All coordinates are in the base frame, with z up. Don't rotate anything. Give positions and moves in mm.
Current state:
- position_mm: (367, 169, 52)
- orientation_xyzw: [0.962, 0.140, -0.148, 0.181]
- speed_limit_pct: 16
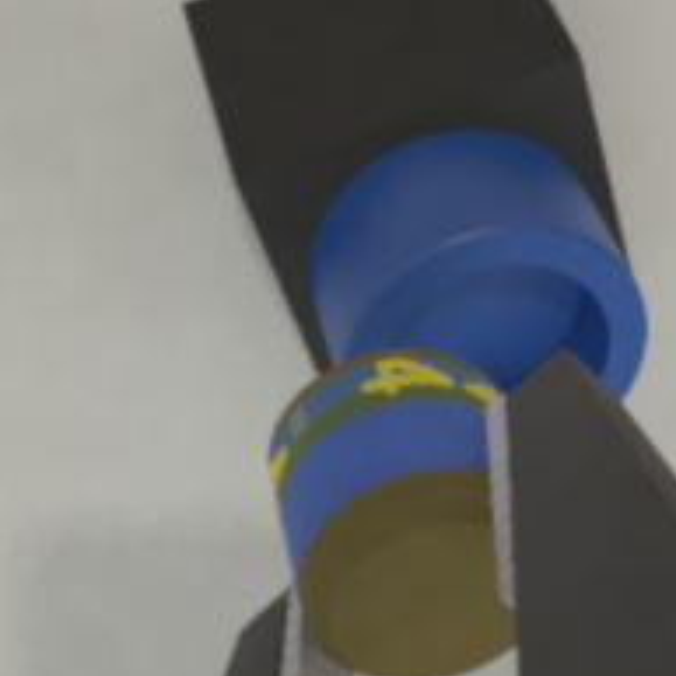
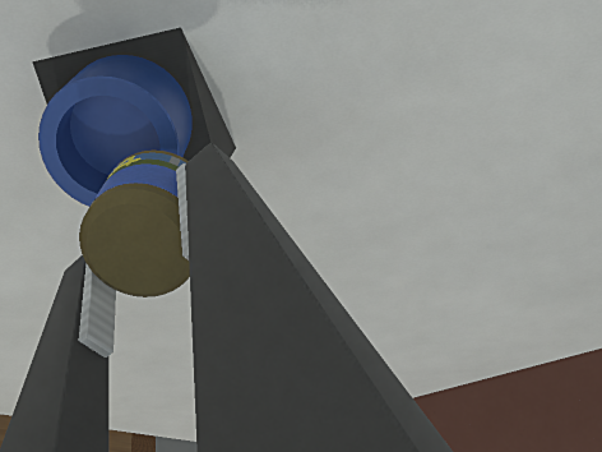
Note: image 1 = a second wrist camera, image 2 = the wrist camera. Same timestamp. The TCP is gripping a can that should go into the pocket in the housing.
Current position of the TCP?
(367, 169, 52)

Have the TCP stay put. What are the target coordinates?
(367, 169, 52)
